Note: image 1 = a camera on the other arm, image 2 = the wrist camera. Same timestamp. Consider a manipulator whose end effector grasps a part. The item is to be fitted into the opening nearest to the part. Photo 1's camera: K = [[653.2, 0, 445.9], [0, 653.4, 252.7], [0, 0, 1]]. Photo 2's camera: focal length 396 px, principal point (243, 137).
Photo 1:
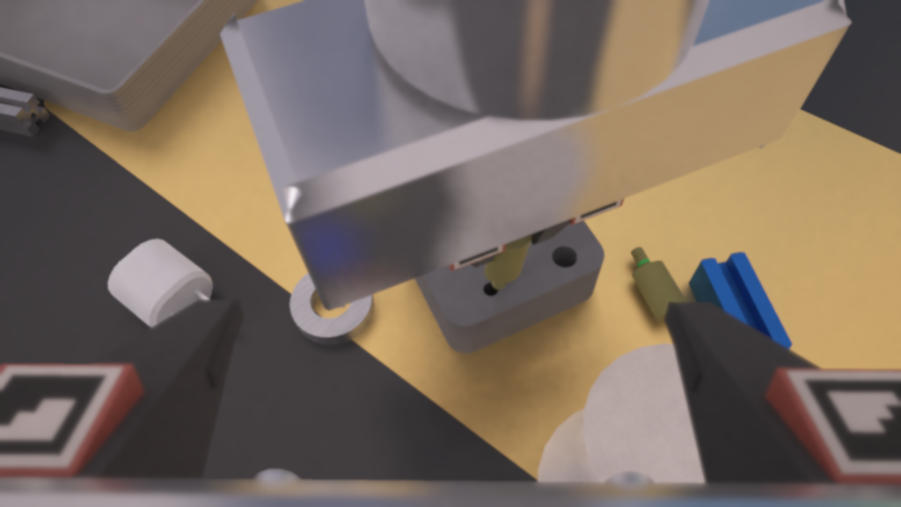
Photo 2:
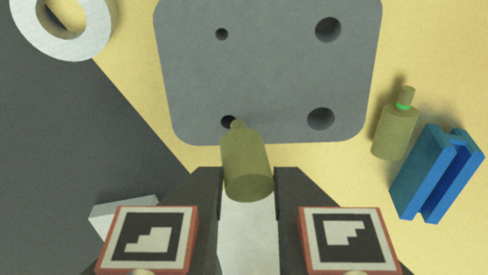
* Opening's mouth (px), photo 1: (490, 289)
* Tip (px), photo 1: (498, 283)
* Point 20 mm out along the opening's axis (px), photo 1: (491, 262)
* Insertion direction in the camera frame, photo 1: [0.04, 0.52, 0.85]
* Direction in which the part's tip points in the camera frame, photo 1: [-0.08, 0.56, 0.83]
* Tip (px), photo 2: (237, 124)
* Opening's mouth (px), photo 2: (228, 122)
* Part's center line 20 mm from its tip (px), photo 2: (245, 162)
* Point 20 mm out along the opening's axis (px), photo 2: (226, 158)
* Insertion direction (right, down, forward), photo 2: [0.01, -0.59, 0.80]
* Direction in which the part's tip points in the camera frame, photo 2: [-0.12, -0.59, 0.80]
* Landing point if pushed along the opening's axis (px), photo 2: (238, 122)
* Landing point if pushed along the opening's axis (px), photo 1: (498, 286)
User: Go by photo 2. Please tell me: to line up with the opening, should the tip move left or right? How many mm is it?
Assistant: 3.2 mm left
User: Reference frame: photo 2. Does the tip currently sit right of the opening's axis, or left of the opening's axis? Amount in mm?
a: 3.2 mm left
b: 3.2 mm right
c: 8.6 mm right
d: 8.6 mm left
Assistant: b
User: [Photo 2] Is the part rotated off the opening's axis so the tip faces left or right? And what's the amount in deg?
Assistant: 8° left
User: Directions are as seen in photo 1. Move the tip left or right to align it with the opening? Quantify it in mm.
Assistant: 2.8 mm left
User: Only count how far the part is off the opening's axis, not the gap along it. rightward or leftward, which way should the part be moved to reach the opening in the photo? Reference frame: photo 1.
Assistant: leftward
